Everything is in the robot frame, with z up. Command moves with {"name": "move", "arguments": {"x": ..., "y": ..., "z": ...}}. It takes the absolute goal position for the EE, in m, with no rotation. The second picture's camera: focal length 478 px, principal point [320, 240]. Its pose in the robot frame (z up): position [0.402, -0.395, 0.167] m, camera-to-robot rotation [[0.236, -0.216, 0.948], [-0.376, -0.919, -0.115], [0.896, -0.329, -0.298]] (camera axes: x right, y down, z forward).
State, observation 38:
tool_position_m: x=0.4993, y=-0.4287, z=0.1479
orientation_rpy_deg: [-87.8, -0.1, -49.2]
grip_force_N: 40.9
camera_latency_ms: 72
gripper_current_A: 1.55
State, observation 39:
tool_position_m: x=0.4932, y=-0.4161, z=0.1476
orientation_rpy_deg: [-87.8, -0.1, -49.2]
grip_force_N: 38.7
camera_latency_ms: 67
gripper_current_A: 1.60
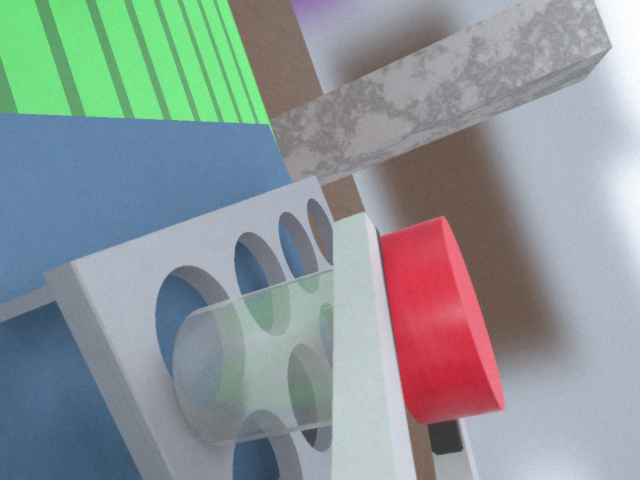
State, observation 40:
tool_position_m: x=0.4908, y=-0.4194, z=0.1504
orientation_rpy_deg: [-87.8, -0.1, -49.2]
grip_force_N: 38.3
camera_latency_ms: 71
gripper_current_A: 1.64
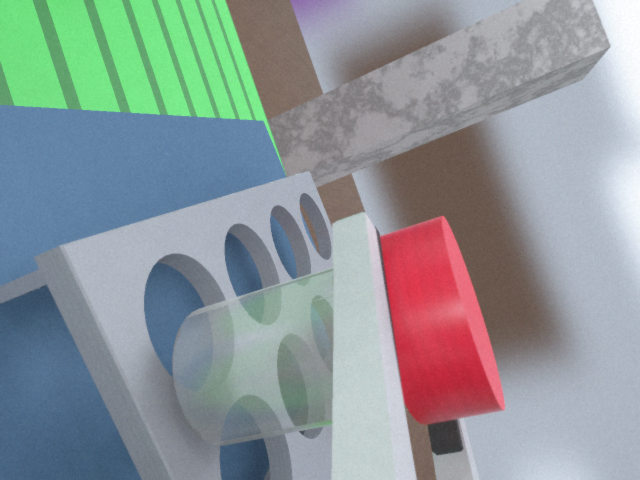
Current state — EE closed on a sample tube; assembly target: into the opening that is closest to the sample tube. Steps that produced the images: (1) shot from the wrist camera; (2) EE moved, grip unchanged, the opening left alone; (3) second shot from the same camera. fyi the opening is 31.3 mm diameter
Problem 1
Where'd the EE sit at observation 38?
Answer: x=0.4993, y=-0.4287, z=0.1479

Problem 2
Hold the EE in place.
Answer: {"name": "move", "arguments": {"x": 0.4908, "y": -0.4194, "z": 0.1504}}
